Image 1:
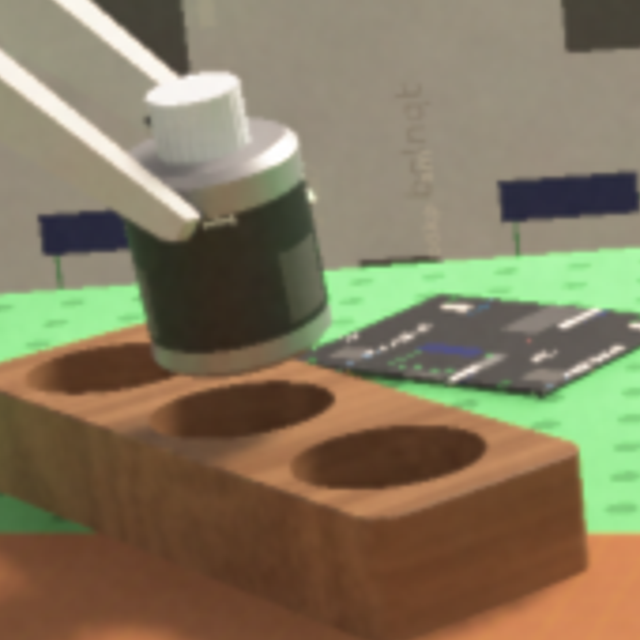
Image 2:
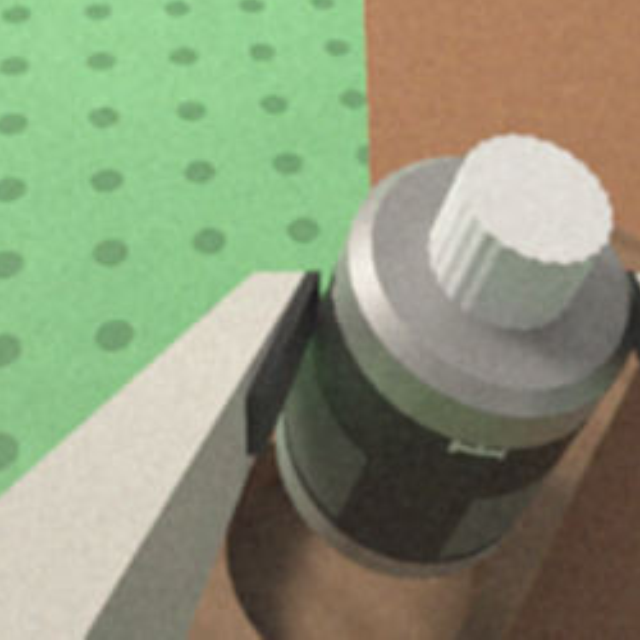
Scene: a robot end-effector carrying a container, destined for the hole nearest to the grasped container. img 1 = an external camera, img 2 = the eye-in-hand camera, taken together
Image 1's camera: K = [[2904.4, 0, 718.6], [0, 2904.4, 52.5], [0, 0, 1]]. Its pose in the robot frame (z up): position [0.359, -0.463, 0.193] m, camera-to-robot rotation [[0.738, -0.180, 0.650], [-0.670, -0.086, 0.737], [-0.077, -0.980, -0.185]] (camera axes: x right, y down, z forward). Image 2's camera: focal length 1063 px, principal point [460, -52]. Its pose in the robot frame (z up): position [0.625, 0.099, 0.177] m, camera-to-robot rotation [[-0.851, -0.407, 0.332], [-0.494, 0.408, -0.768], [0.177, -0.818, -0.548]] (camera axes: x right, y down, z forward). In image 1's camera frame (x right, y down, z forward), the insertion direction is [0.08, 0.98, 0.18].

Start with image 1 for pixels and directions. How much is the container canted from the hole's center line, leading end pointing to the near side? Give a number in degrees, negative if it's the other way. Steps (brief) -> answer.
If it were straight, the container would be seen about 75° from end-on
It's seen about 68° from end-on
Its top leans 75 - 68 = 7° to the near side, so its leading end points to the far side
Answer: -7

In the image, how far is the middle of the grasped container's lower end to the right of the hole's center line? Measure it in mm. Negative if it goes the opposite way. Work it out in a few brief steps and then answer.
Leading end at [245, 343], hole at [242, 409]
Gap along the axis ≈ 14.8 mm
Pushed straight in, it lands at [252, 415]
Its miss has a component of 10.1 px right
Scale that way ≈ 5.09 px/mm
Offset = 10.1 / 5.09 = 2.0 mm
Answer: 2.0

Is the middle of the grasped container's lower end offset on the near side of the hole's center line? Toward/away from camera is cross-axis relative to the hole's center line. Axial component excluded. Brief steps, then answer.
Image 1: leading end at [245, 343], hole at [242, 409]
Image 2: leading end at [401, 448], hole at [358, 532]
Let g be the gap along the axis, d the offset away from image 1's camera, and s the offset to the right in image 1
s ≈ 2.0 mm
In image 1 it looks 12.6 mm out along the axis: 0.96 g + 0.29 d = 12.6
In image 2 it looks 3.0 mm across the axis (right is positive): -0.79 d - 0.61 s = 3.0
Solving: g = 14.7 mm, d = -5.3 mm
Answer: yes
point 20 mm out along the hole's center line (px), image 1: [231, 312]
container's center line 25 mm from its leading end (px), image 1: [220, 227]
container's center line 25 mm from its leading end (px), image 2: [457, 344]
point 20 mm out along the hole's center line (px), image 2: [377, 453]
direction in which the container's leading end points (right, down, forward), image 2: [-0.31, 0.78, 0.55]
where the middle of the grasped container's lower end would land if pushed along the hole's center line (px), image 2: [386, 505]
